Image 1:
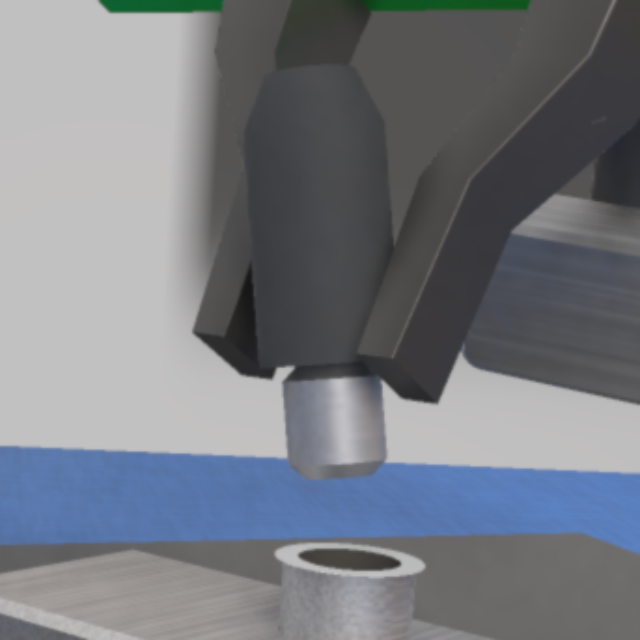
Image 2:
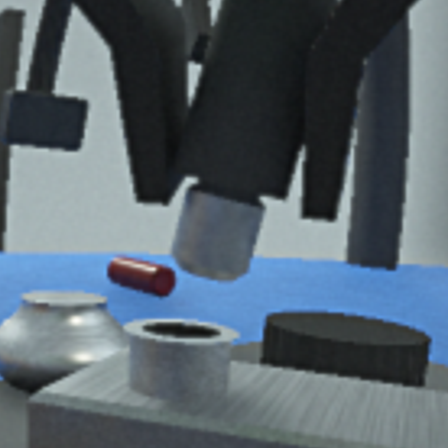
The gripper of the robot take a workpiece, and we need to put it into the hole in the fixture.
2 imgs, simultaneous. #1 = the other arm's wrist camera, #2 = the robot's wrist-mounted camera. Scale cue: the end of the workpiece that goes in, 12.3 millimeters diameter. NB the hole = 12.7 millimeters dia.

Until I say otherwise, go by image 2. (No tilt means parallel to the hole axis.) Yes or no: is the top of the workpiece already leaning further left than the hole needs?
no
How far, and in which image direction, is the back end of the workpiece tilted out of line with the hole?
10° to the right
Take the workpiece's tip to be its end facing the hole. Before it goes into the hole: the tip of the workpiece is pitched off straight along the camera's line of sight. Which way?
Away from the lens
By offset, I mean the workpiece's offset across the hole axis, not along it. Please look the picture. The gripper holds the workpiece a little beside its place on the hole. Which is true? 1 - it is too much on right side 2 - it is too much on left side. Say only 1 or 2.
1
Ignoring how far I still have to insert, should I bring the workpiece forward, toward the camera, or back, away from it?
I should bring it back.
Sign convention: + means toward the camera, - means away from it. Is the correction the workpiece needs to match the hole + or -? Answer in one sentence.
The correction is -.
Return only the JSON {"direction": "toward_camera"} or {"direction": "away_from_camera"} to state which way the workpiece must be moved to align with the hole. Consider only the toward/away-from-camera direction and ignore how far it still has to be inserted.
{"direction": "away_from_camera"}
